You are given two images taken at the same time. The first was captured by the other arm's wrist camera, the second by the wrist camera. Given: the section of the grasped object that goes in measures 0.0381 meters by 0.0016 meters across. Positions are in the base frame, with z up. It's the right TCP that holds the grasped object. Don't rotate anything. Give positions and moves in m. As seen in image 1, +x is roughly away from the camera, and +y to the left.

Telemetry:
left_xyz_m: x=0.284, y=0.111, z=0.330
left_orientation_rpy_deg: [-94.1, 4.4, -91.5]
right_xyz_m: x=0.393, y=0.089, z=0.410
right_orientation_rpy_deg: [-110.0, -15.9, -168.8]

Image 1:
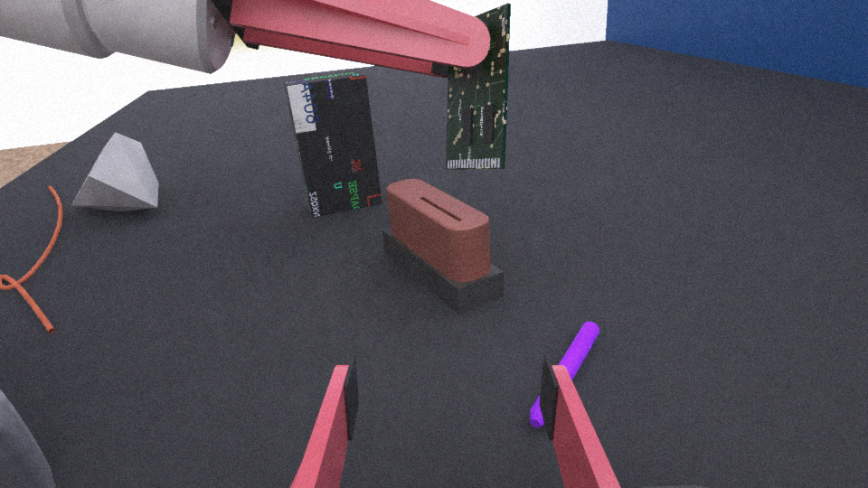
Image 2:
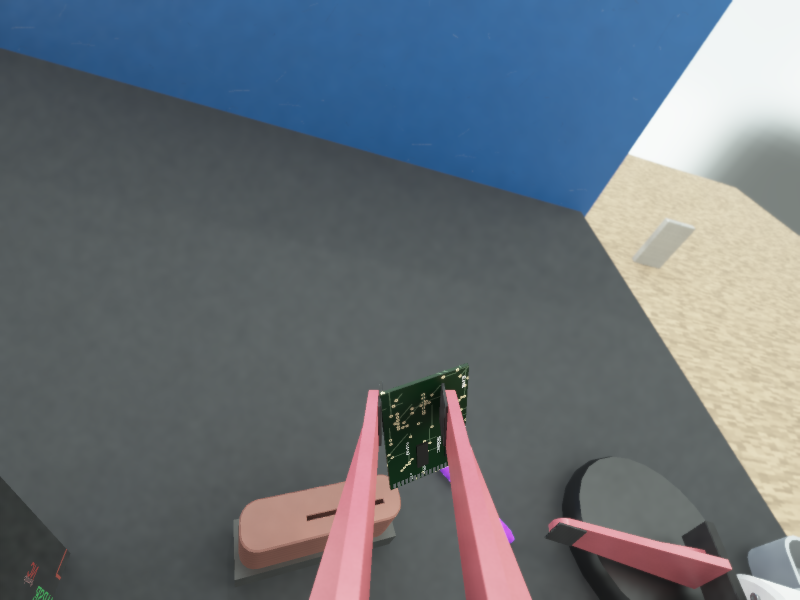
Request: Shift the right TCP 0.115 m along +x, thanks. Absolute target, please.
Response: x=0.508, y=0.089, z=0.410
